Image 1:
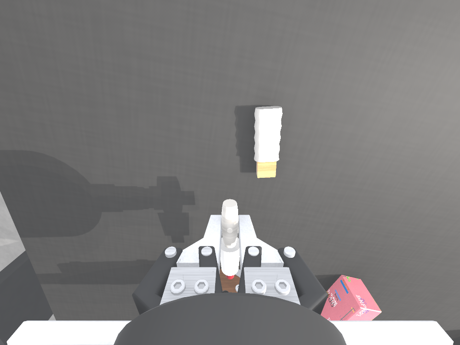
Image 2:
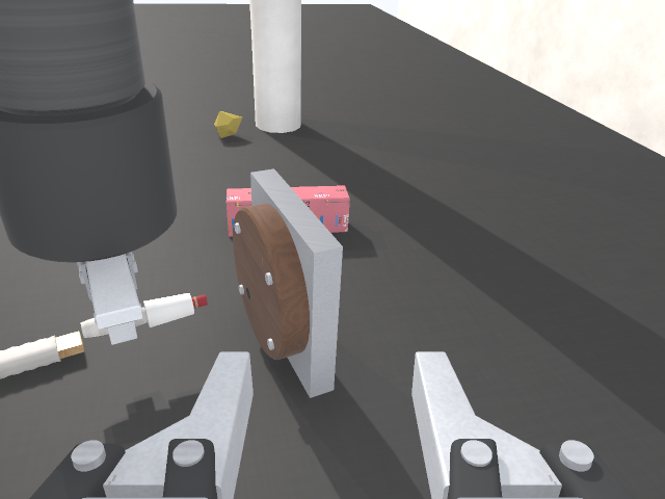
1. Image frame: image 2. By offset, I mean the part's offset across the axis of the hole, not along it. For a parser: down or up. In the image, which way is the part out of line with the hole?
up
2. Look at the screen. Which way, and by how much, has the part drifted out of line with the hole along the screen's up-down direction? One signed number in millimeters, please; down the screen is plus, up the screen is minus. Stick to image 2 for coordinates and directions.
-2.1 mm
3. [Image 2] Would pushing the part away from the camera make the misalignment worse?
Yes
